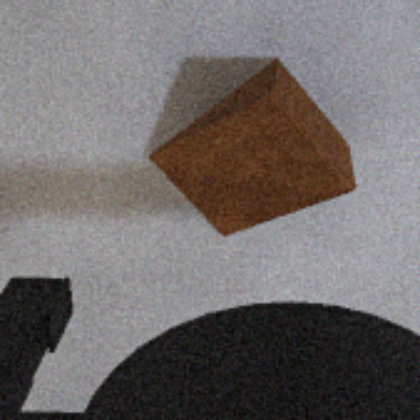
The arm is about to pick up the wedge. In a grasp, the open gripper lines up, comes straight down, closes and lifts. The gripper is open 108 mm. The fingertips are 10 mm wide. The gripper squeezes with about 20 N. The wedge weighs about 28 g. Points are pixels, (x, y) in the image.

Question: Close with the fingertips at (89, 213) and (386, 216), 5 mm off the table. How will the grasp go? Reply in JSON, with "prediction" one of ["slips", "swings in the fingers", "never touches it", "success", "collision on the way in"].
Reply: {"prediction": "slips"}
